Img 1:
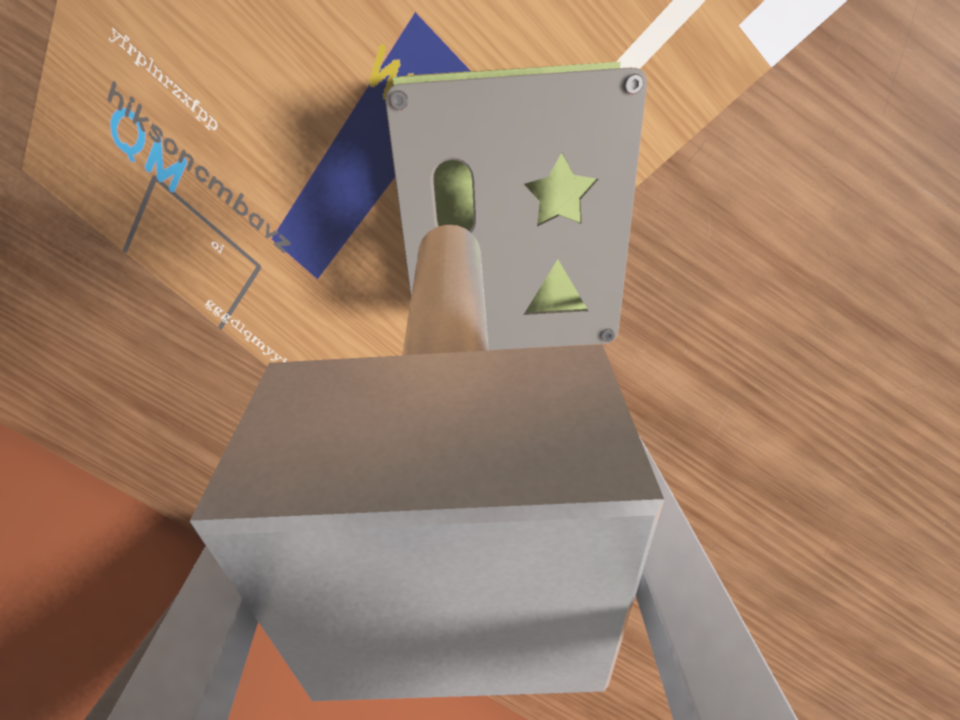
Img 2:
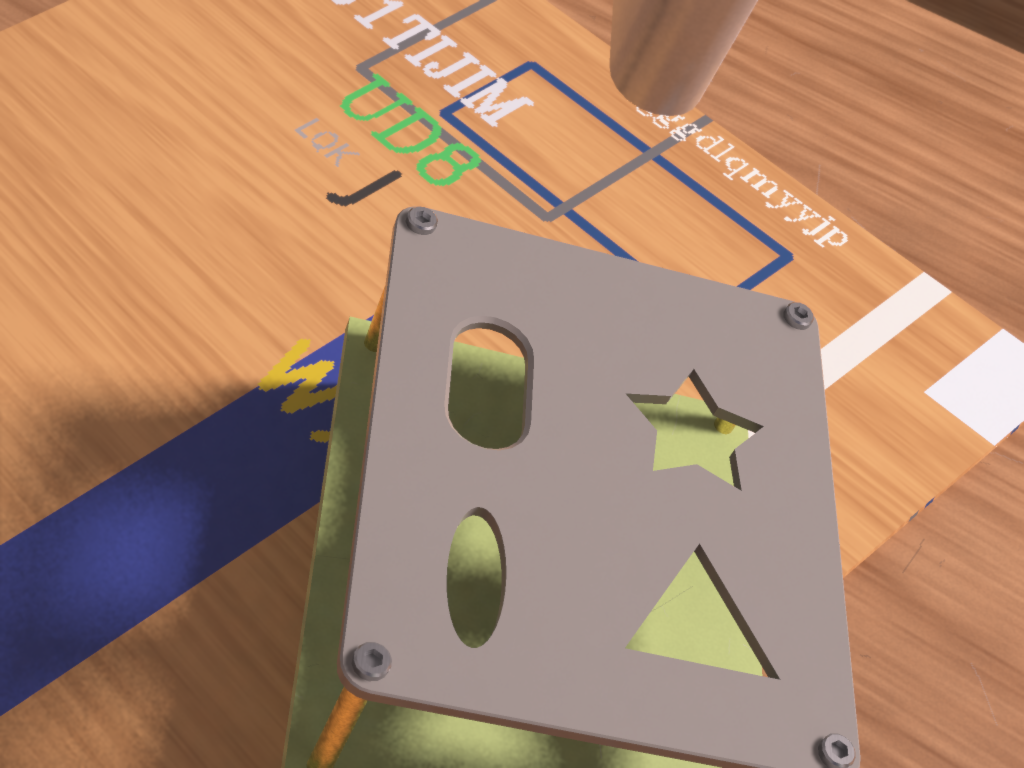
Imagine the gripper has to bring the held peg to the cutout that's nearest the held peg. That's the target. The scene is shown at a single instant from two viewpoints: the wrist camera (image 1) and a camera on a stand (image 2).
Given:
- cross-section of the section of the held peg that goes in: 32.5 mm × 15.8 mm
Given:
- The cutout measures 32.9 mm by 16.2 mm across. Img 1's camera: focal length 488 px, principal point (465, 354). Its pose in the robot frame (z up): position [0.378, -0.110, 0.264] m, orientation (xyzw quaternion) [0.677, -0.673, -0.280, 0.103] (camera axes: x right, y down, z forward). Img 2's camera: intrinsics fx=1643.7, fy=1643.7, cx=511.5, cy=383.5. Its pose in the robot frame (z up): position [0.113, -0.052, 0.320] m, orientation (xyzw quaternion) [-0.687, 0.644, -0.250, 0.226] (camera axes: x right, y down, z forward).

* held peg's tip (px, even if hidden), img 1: (452, 282)
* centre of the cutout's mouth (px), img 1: (453, 201)
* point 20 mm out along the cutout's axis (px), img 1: (453, 213)
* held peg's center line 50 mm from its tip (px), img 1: (449, 415)
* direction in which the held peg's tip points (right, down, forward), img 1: [-0.01, -0.60, 0.80]
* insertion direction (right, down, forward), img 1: [-0.01, -0.52, 0.86]
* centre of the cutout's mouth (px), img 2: (490, 380)
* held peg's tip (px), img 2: (655, 43)
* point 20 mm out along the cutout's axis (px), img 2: (519, 319)
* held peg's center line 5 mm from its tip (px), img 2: (666, 22)
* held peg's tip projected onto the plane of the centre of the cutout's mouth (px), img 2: (493, 377)
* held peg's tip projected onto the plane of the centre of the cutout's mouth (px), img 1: (455, 198)
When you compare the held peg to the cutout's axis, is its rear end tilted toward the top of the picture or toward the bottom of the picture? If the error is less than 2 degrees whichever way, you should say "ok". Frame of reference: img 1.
down
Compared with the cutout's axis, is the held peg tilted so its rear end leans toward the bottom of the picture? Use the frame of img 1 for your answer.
yes
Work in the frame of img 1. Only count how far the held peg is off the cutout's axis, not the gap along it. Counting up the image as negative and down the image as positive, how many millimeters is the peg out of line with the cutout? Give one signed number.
-1.2 mm
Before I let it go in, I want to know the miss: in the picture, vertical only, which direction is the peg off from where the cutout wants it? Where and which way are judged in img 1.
Up
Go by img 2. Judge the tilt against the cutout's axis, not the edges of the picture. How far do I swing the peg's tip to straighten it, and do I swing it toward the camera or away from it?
6°, toward the camera
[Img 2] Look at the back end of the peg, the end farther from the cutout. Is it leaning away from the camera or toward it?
Toward it
